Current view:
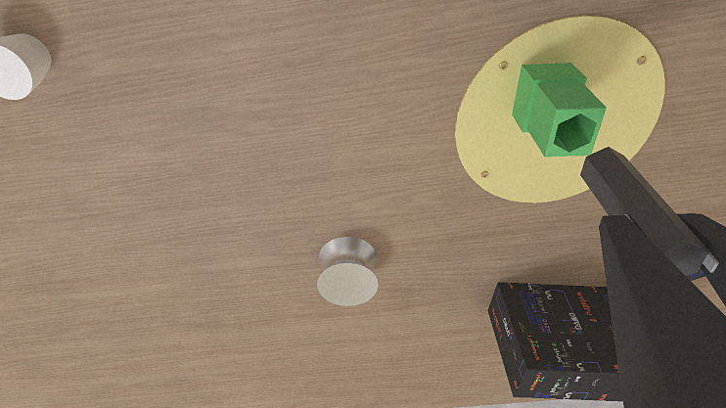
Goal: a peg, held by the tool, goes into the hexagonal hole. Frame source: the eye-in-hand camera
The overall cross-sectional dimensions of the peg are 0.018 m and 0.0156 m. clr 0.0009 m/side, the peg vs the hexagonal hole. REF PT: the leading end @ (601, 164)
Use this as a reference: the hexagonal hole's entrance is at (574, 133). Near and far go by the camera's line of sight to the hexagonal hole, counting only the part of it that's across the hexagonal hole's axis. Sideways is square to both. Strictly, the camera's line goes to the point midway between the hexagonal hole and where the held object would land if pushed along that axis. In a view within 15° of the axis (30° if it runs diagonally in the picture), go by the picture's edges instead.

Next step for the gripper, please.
It's lined up and straight, so slide it straight in.
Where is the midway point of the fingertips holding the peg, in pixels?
(647, 218)
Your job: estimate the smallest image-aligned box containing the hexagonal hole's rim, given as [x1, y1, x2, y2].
[553, 114, 596, 151]
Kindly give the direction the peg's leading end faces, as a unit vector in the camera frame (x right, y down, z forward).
[0.01, -0.63, 0.78]
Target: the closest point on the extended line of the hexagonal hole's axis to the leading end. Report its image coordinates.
(599, 165)
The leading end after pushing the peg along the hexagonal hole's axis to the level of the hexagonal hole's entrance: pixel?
(576, 133)
